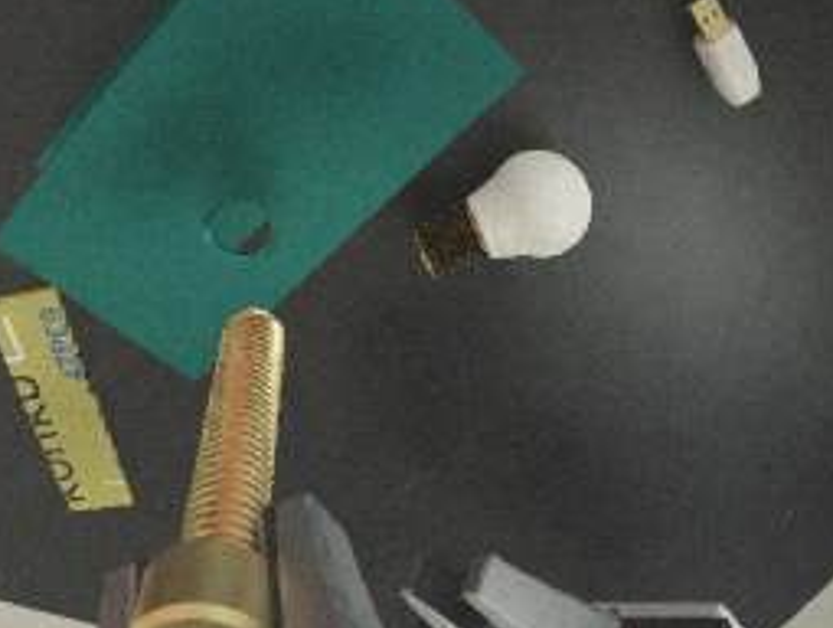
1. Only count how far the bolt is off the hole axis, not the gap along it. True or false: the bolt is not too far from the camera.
False
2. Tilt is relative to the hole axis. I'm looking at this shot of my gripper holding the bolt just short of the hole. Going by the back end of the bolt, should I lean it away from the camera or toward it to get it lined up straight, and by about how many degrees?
Away from the camera, 4°
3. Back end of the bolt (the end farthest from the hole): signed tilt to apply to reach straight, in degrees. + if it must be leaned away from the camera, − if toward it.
4°
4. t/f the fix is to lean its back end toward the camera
false
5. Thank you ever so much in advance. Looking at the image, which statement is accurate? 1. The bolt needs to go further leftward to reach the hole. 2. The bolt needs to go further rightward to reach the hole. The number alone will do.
1
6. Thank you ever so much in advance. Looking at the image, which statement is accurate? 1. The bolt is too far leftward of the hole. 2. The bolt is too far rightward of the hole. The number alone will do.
2
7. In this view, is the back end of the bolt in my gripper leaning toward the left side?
Yes
